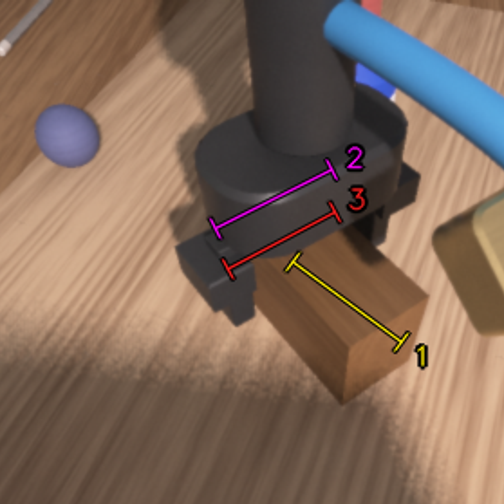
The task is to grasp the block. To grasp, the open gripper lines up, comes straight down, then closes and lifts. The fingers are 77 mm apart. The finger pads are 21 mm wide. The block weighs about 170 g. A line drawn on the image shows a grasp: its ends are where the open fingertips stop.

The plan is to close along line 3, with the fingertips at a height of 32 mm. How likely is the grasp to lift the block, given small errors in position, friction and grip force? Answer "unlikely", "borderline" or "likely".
likely
